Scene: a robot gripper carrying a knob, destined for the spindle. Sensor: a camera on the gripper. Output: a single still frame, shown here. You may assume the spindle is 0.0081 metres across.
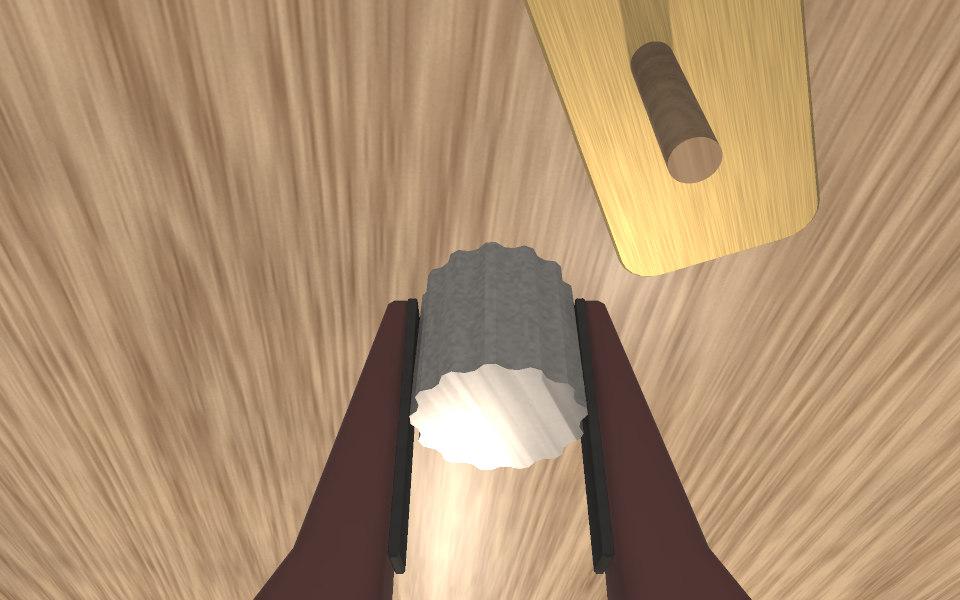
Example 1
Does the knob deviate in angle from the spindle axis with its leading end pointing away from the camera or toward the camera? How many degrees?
0°
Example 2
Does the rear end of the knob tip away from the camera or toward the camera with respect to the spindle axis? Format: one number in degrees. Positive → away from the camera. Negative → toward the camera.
0
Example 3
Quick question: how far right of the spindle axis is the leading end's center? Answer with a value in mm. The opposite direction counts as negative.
-31.3
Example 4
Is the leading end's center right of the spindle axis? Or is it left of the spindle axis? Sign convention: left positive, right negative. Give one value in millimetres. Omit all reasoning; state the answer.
31.3
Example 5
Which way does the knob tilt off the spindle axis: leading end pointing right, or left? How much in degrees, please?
Right, 1°
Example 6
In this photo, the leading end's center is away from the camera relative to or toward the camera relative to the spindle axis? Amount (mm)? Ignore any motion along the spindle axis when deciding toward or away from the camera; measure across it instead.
Away, 0.2 mm
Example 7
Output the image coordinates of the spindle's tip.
(694, 160)
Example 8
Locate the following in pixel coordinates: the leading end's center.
(497, 300)
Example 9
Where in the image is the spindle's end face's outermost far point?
(696, 182)
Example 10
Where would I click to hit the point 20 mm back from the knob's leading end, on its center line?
(498, 420)
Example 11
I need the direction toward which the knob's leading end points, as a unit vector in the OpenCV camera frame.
[0.01, -0.69, 0.72]
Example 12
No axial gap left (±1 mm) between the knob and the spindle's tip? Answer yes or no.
No
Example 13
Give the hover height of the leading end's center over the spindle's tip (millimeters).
20.8 mm
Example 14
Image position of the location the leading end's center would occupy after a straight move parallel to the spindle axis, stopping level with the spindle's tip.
(494, 210)
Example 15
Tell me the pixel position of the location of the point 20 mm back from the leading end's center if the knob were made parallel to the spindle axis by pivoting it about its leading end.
(500, 420)
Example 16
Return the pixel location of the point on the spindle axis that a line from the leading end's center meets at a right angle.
(733, 248)
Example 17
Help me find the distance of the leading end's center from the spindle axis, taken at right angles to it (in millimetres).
31.3 mm
